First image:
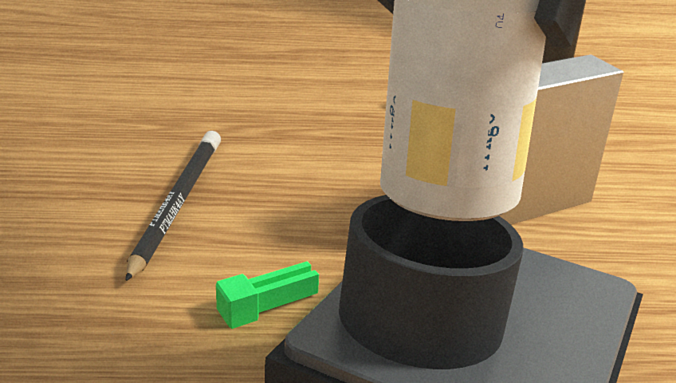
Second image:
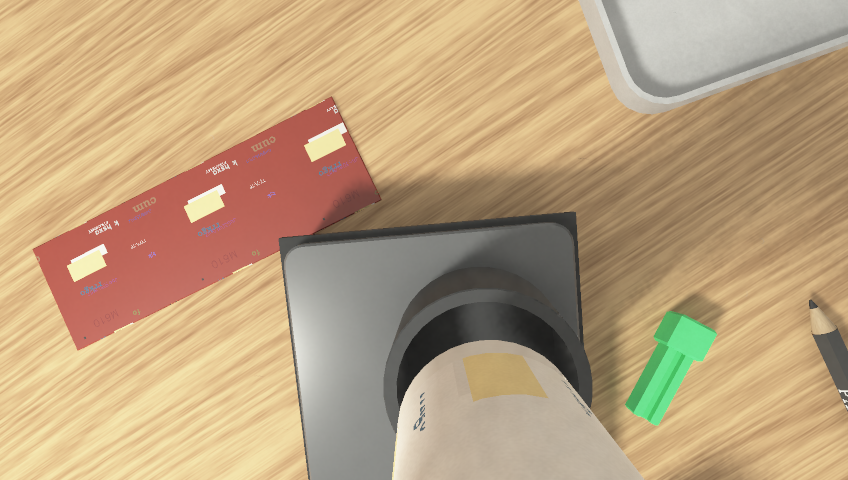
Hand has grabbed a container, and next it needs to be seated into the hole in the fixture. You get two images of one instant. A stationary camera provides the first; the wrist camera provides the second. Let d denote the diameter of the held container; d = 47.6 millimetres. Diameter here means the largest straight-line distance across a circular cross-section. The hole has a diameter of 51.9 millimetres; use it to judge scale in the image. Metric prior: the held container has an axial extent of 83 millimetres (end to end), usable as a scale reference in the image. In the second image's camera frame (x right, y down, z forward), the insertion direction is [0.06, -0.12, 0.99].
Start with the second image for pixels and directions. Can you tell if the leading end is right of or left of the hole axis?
left
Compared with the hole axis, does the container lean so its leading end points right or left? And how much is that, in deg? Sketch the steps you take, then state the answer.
Leading end at (488, 426)
20 mm back along its center line: (499, 466)
If it were straight, that would be at (494, 467)
The difference has a component of 5.2 px right
At about 4.47 px/mm, that's 5.2 / 4.47 = 1.2 mm
Its tail end leans asin(1.2 / 20) = 3° that way, so its leading end points left
So: left, 3 deg
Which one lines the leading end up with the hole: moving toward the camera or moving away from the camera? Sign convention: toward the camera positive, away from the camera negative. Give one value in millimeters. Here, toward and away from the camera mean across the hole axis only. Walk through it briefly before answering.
The second image: leading end at (488, 426), hole at (486, 390)
The first image: leading end at (449, 192), hole at (436, 229)
Let g be the gap along the axis, d the offset away from the second image's camera, and s the offset to the right in the second image
s ≈ -1.2 mm
In the second image it looks 8.9 mm out along the axis: 0.39 g + 0.92 d + 0.01 s = 8.9
In the first image it looks 13.2 mm out along the axis: 0.9 g + 0.44 d + 0.09 s = 13.2
Solving: g = 12.7 mm, d = 4.3 mm
So: 4.3
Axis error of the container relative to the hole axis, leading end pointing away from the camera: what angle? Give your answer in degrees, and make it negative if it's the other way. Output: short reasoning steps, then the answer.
Leading end at (488, 426)
20 mm back along its center line: (499, 466)
If it were straight, that would be at (494, 467)
The difference has a component of 0.7 px toward the camera
At about 4.21 px/mm, that's 0.7 / 4.21 = 0.2 mm
Its tail end leans asin(0.2 / 20) = 1° that way, so its leading end points away from the camera
So: 1
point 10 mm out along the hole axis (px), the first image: (441, 203)
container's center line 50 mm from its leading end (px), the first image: (466, 48)
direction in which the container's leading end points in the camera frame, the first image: [-0.05, 0.91, 0.40]
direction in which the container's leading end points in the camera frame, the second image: [0.00, -0.10, 0.99]
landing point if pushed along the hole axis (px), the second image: (485, 405)
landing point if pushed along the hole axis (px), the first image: (443, 225)
